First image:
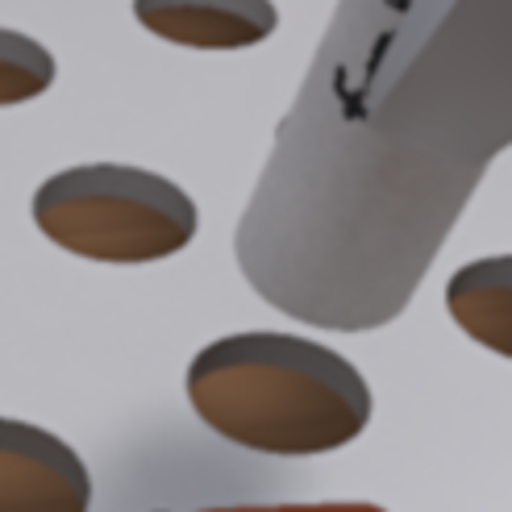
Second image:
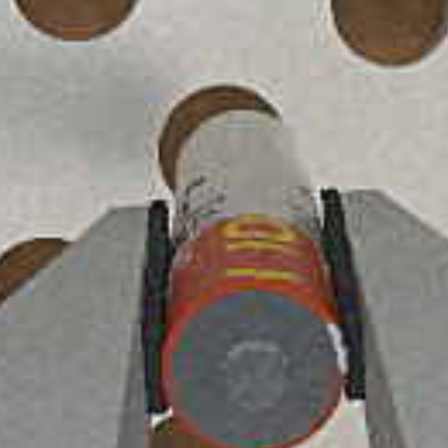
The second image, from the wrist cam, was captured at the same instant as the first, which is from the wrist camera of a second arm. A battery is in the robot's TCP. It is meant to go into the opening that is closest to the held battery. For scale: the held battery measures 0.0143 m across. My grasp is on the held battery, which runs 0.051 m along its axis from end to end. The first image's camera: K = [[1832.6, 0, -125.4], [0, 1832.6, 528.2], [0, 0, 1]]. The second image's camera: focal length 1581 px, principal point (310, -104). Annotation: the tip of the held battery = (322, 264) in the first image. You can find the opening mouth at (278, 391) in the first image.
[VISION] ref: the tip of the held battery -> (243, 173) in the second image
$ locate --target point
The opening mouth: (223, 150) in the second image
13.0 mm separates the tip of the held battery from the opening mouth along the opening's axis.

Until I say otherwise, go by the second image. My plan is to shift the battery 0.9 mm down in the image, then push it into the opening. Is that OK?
Not yet. That move goes the wrong way. Tilt the battery's back end 7 degrees right and 9 degrees up in the image, pivoting on its tip. Shift the battery 0.9 mm up in the image. Then slide it straight in.
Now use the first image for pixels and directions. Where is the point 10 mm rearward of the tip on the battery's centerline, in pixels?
(370, 170)
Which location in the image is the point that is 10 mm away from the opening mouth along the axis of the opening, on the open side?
(302, 295)
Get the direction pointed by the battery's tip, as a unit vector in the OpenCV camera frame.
[-0.15, 0.56, 0.82]
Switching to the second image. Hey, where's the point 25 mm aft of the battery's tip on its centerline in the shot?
(248, 255)
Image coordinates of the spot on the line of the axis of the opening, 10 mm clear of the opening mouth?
(235, 161)
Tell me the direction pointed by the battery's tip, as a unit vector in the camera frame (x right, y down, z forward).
[-0.06, -0.13, 0.99]
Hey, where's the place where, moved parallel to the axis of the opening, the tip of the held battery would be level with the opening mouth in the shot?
(226, 158)
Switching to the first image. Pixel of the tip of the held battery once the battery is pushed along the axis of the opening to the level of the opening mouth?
(289, 390)
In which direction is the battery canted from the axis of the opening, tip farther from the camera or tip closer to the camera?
Farther
